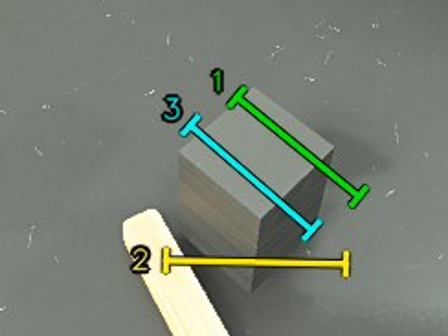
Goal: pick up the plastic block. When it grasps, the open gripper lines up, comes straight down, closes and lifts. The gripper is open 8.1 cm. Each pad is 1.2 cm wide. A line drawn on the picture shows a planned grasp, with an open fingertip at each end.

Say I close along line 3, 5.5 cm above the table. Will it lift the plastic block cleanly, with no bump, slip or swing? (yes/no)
yes
